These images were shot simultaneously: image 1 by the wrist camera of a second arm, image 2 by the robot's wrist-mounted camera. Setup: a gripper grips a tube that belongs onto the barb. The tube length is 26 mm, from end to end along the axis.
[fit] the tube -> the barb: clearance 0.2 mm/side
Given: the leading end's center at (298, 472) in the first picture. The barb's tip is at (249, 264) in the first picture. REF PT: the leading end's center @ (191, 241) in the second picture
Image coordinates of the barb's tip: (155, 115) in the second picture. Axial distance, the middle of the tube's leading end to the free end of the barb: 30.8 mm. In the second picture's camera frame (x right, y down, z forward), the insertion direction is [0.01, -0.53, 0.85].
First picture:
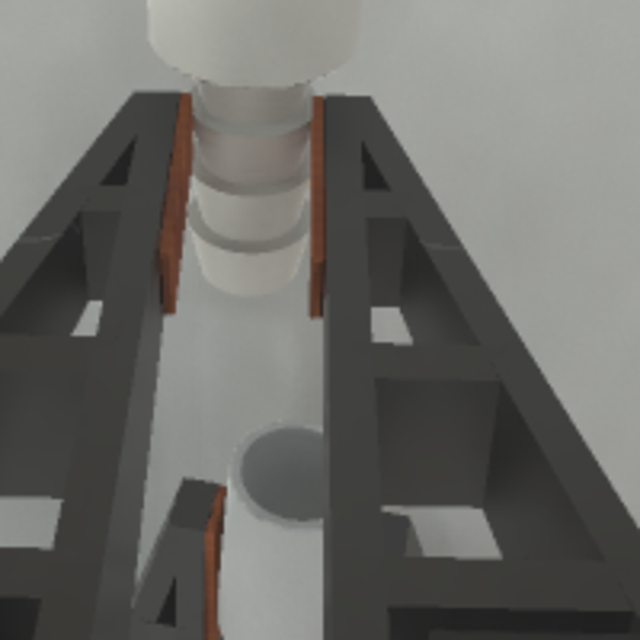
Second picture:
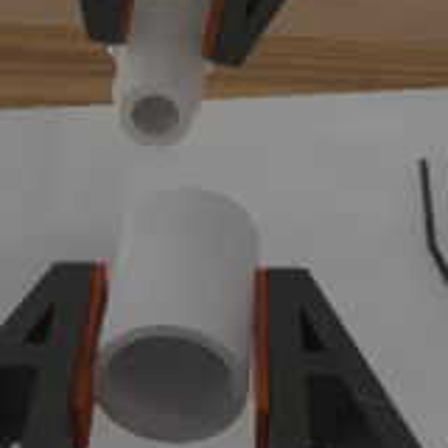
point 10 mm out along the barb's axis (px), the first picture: (248, 333)
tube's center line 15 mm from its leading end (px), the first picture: (288, 555)
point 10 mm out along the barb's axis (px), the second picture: (150, 151)
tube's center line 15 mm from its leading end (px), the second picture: (179, 319)
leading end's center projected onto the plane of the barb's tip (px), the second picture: (199, 119)
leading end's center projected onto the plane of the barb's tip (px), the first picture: (307, 270)

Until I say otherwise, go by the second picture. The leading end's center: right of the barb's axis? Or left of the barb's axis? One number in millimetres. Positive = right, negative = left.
6.5

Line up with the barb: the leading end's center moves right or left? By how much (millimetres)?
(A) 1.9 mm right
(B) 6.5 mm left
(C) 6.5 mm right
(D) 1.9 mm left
B

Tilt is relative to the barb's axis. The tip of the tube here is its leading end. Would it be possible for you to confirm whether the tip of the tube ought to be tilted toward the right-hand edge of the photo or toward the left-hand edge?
It ought to be tilted toward the left-hand edge.

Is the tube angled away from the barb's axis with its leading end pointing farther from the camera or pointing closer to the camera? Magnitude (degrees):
1.2° closer
